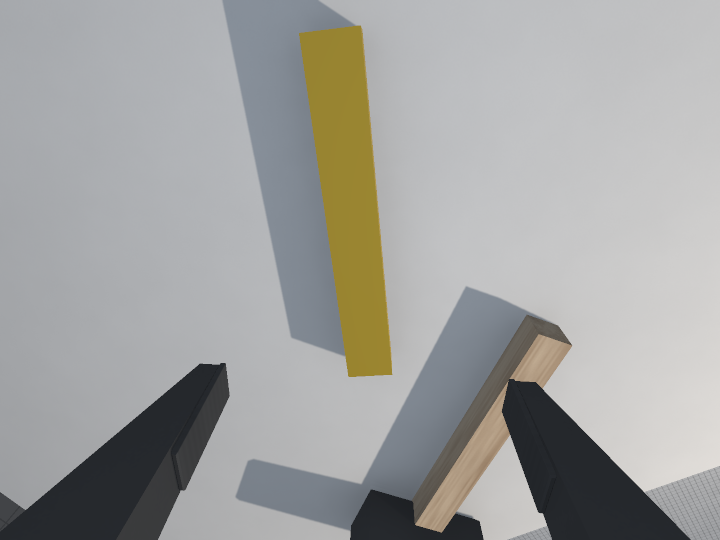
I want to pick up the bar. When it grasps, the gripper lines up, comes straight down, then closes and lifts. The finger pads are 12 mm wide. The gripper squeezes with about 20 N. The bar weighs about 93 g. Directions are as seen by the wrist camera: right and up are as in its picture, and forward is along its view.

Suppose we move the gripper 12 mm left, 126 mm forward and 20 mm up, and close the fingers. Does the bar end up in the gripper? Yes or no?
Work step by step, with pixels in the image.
Open fingertips: (273, 290) and (410, 297)
Their height above the table: 13 mm
Way in: clear.
The fingers overlap it by 7 mm from their tips.
Width at the pads: 27 mm
Once gripped, the pads press on it head-on.
Weight: about 93 g
Center of mass: (354, 226), 41 mm horizontally from the middle of where it's gripped
The pads can hold that.
Answer: Yes
